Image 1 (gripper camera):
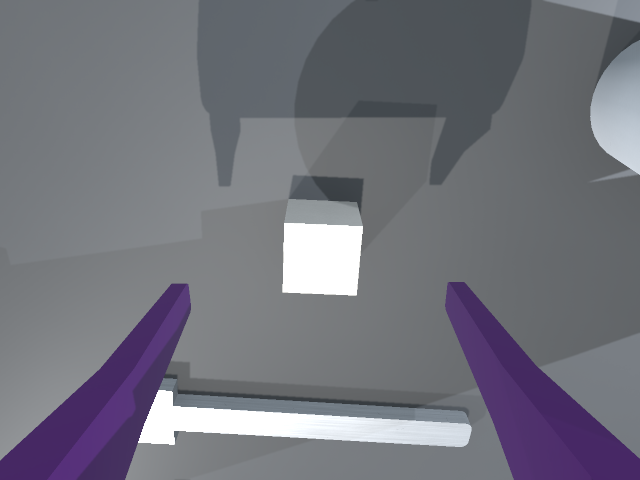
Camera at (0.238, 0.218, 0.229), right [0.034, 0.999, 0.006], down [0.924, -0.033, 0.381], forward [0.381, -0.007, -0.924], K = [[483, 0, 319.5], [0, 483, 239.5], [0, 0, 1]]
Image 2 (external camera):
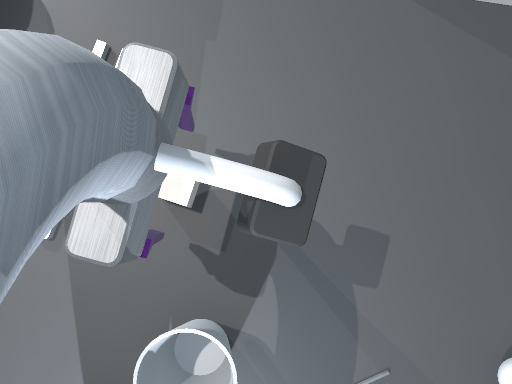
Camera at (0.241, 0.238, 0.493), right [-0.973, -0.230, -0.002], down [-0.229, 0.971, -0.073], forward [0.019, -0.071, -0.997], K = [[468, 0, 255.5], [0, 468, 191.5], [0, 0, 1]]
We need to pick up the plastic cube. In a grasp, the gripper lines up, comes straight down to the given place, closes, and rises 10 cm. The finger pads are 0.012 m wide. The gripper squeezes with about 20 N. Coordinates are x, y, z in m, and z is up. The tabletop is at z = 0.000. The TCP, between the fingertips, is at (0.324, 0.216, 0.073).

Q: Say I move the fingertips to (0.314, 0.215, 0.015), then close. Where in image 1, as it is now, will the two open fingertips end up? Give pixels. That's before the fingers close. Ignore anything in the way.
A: (216, 215) and (416, 214)

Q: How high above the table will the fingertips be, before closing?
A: 0.015 m

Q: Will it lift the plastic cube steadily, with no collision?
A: Yes.

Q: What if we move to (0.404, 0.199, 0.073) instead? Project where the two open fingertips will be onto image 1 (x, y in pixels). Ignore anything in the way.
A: (175, 460) and (394, 458)

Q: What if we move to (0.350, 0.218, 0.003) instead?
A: (233, 273) and (413, 272)

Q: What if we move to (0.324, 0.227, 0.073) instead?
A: (221, 294) and (478, 293)

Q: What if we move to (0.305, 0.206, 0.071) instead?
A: (155, 247) and (420, 245)

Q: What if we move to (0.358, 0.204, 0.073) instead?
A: (171, 372) and (410, 370)

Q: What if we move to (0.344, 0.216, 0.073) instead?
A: (197, 341) and (442, 340)

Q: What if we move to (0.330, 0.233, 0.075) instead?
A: (237, 309) and (492, 308)
